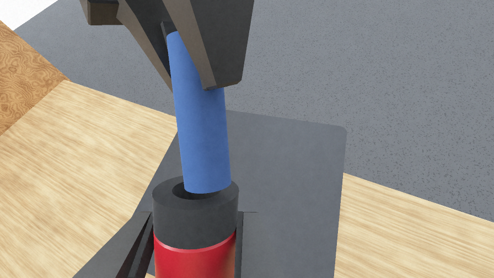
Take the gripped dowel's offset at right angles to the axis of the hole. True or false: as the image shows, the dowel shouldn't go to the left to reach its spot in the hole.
False

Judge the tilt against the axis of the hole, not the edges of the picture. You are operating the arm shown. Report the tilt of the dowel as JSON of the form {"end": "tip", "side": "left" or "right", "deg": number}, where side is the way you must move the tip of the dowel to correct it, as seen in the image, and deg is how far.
{"end": "tip", "side": "left", "deg": 6}

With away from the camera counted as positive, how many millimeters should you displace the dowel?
7.7 mm

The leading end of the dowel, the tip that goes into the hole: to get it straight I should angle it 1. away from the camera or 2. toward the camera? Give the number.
1

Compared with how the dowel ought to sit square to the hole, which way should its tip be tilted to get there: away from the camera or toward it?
Away from the camera
